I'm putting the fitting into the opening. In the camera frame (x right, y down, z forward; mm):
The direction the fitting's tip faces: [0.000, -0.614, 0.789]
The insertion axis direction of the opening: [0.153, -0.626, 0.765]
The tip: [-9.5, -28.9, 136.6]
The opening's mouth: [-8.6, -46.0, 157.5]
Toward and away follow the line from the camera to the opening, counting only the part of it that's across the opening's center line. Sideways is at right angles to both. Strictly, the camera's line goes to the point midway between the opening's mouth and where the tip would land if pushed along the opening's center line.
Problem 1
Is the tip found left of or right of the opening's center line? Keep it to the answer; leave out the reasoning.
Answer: right
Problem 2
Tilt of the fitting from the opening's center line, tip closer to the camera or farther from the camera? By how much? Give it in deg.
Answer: 5 degrees farther
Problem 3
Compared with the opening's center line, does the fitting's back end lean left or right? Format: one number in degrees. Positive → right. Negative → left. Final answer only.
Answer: 7
